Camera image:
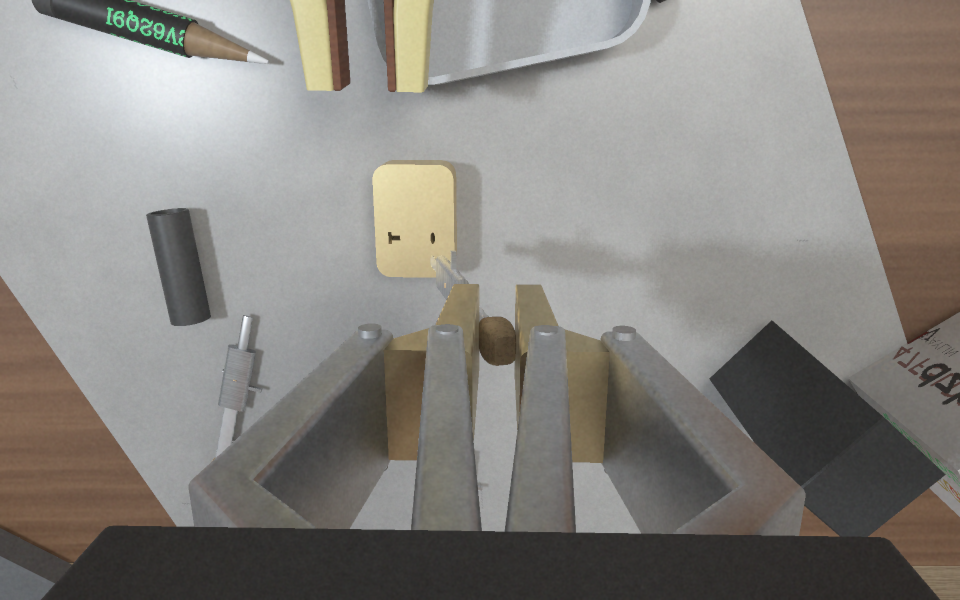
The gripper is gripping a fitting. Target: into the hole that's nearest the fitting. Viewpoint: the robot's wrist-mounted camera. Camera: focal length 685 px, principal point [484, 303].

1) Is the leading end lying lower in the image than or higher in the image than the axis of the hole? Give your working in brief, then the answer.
Leading end at [432, 261], hole at [432, 238]
Gap along the axis ≈ 26.7 mm
Pushed straight in, it lands at [438, 244]
Its miss has a component of 6.3 px down in the image
Scale that way ≈ 2.5 px/mm
Offset = 6.3 / 2.5 = 2.5 mm
So: lower
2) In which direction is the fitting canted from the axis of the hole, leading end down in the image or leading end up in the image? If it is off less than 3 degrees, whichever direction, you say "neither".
neither
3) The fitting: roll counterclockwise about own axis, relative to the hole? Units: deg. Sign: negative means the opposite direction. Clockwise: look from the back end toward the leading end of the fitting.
0
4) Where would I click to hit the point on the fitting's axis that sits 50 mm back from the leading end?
[467, 304]
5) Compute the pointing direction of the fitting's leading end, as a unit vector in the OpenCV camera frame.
[-0.27, -0.31, 0.91]
